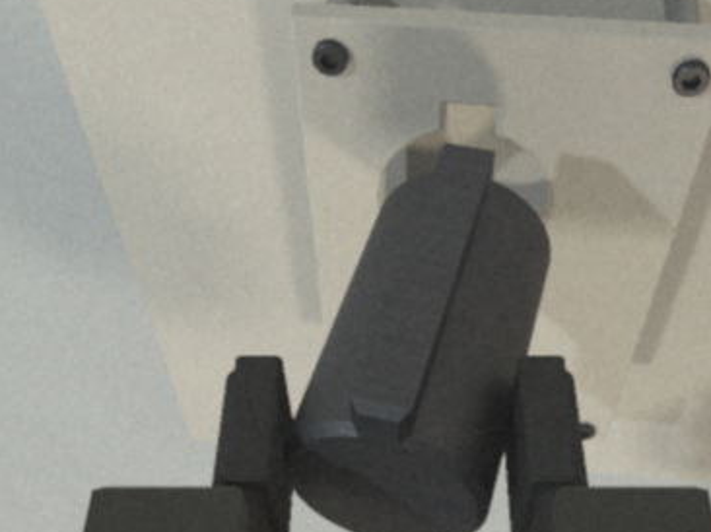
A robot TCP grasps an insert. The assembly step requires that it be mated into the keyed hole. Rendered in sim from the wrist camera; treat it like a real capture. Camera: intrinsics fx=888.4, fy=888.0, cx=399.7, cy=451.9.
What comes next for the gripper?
Swing the insert's rear end 10° to the right, pivoting on its leading end. Move the insert 7.4 mm further from the camera. Then guide it straight in.
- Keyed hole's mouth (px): (464, 202)
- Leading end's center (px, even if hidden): (463, 240)
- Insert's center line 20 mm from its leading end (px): (432, 337)
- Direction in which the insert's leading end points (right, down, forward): [0.26, -0.80, 0.53]
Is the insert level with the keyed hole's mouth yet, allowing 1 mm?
No
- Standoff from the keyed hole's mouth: 16.9 mm
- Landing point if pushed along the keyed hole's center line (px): (469, 166)
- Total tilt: 10°
